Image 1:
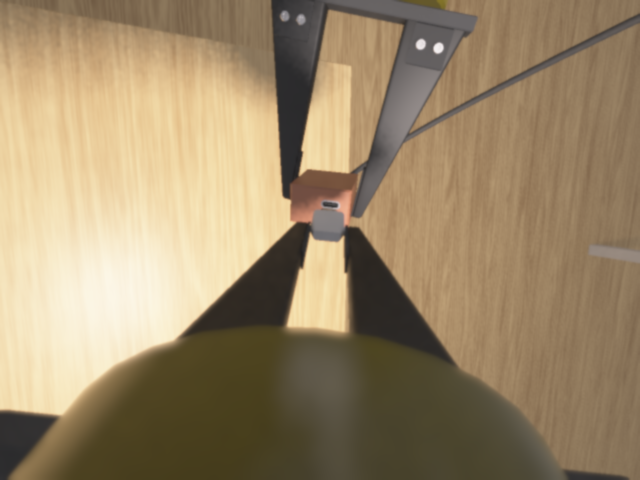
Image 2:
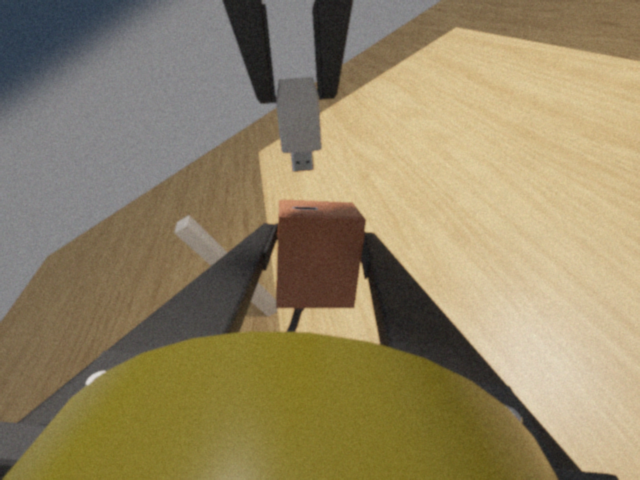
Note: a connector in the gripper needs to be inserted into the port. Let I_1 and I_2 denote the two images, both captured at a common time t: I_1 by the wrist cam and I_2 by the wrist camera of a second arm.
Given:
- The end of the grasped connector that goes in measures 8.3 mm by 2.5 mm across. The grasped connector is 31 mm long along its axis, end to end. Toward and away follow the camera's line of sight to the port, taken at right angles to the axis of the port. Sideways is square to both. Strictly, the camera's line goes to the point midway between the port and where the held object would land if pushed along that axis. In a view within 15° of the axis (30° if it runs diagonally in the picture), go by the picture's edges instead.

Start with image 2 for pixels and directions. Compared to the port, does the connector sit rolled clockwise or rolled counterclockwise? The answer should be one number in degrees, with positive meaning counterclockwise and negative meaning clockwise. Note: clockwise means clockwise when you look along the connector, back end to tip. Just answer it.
-1

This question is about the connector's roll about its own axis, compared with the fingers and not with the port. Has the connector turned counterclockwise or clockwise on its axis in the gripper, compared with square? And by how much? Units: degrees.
0°

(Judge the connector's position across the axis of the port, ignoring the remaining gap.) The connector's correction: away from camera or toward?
Away from the camera.

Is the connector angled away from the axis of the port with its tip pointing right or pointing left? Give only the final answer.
Right

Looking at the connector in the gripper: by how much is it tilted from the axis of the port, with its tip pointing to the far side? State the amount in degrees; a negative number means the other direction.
0

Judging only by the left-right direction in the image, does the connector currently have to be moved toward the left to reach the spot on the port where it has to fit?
No

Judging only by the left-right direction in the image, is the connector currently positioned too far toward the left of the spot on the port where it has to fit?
Yes
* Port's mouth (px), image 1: [330, 204]
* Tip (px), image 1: [329, 210]
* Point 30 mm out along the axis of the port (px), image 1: [319, 224]
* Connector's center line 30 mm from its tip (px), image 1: [326, 235]
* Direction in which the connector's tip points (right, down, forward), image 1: [0.06, -0.42, 0.91]
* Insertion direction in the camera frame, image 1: [0.20, -0.39, 0.90]
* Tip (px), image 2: [303, 170]
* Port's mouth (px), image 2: [305, 208]
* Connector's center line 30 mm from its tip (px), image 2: [295, 80]
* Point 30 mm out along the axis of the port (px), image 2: [310, 127]
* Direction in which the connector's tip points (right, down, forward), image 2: [0.07, 0.93, 0.37]
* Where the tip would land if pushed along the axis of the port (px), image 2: [301, 209]
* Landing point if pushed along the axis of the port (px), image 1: [334, 201]
